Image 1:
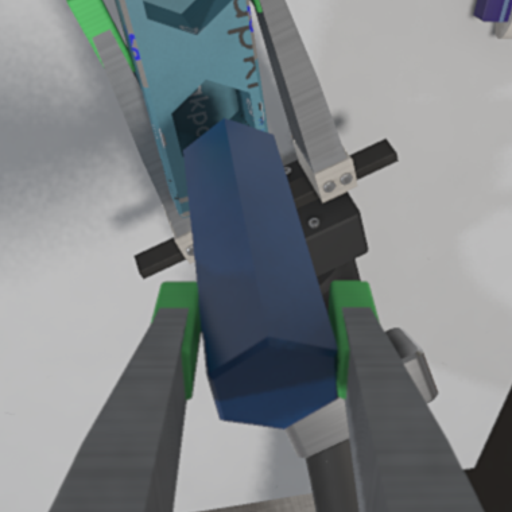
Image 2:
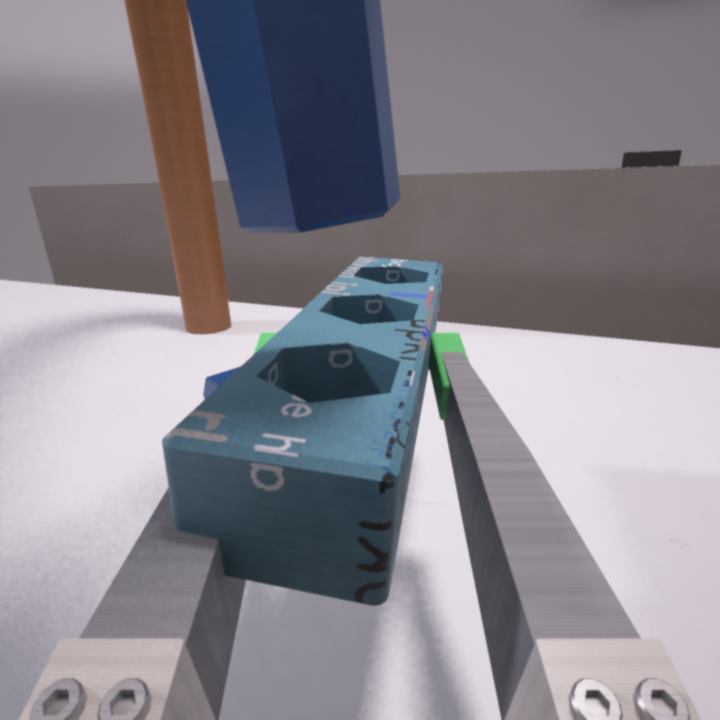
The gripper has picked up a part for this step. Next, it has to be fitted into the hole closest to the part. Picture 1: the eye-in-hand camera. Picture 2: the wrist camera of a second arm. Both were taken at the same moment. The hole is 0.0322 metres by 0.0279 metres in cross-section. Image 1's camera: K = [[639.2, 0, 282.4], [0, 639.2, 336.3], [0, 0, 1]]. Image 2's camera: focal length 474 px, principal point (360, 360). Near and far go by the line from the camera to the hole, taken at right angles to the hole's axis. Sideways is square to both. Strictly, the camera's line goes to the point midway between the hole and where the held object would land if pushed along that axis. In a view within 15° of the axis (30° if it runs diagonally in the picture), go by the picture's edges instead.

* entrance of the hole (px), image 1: (215, 125)
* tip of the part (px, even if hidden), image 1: (232, 163)
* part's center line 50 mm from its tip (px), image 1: (252, 266)
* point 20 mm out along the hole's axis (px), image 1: (230, 150)
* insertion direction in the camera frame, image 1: [-0.32, -0.64, 0.70]
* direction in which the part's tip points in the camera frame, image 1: [-0.16, -0.72, 0.68]
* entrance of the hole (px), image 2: (331, 368)
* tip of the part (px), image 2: (324, 218)
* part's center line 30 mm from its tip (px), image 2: (293, 34)
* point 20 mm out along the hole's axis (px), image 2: (332, 276)
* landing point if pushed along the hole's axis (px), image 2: (323, 364)
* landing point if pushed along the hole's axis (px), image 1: (208, 123)
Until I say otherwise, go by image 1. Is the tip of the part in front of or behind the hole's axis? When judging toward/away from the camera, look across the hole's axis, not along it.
in front
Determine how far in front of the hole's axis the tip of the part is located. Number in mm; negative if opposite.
2
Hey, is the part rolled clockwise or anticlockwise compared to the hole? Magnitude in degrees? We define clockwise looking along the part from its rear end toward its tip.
0°
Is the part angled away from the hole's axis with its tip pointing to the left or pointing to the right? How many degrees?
right, 10°
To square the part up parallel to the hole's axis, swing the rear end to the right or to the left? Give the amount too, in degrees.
right, 10°
